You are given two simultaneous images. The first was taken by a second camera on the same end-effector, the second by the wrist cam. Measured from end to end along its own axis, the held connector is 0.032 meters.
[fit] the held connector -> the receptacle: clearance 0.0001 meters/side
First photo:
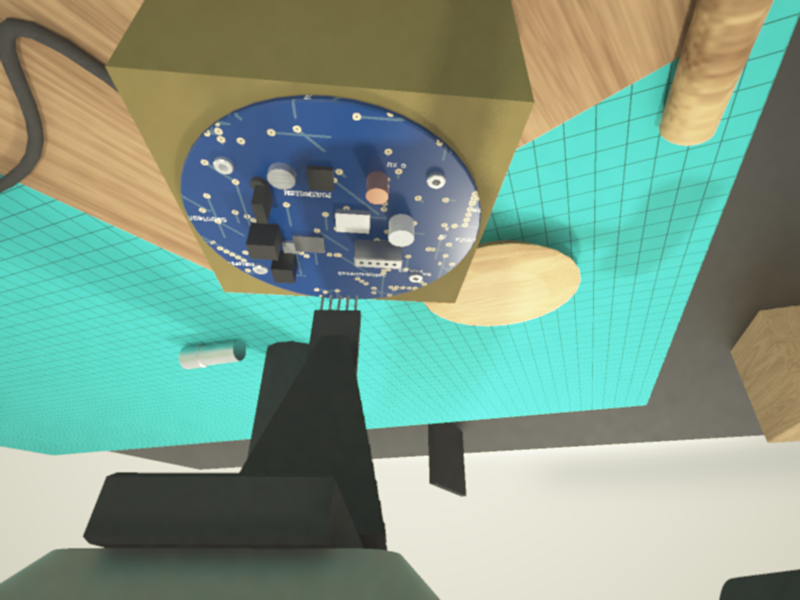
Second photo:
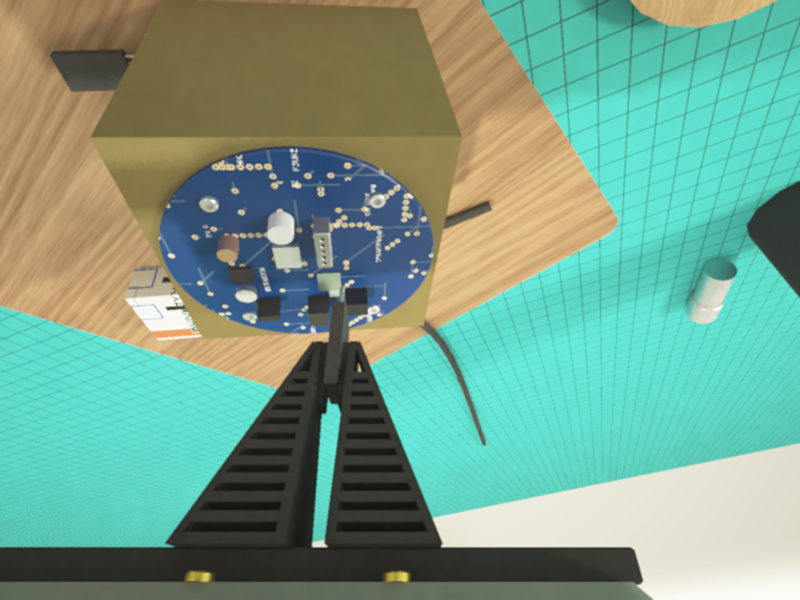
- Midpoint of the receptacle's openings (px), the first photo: (378, 263)
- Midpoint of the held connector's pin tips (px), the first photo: (339, 296)
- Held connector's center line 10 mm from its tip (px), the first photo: (336, 323)
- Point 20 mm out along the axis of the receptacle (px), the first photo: (375, 321)
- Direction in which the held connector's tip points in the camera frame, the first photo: [0.00, -0.80, 0.60]
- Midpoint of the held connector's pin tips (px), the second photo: (343, 298)
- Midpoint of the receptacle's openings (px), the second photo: (323, 252)
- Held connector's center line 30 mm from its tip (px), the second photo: (334, 388)
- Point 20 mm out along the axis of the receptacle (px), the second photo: (324, 306)
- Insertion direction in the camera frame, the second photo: [-0.12, -0.80, 0.59]
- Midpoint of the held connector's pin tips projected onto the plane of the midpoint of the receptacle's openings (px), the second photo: (342, 275)
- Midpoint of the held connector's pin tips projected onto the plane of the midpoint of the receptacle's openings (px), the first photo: (342, 271)
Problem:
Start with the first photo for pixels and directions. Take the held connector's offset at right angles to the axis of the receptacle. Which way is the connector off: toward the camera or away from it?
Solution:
Away from the camera, 6 mm.
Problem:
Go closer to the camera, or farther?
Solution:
Closer.
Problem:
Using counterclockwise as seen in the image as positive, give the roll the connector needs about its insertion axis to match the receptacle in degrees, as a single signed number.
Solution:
-4
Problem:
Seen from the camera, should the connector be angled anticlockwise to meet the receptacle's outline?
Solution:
No
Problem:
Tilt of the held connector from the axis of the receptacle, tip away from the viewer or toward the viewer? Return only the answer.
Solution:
Away
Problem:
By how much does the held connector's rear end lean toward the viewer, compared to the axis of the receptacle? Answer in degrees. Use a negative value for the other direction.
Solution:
7
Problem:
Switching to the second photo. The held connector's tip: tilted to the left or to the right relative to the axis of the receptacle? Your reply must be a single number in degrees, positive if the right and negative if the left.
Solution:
7
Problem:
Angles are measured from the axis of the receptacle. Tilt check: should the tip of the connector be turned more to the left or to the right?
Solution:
left
